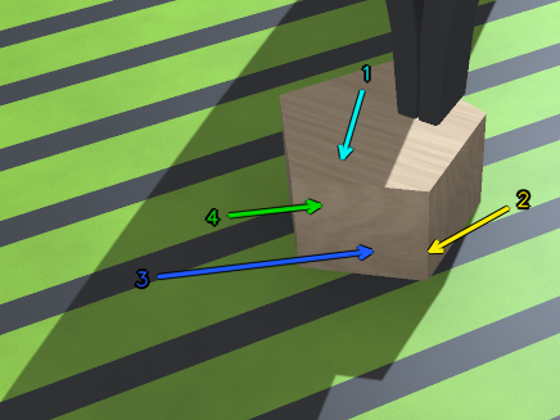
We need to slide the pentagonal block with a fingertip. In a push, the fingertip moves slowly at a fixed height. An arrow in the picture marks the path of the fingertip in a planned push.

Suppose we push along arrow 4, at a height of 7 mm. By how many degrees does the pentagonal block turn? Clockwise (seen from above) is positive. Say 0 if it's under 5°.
0
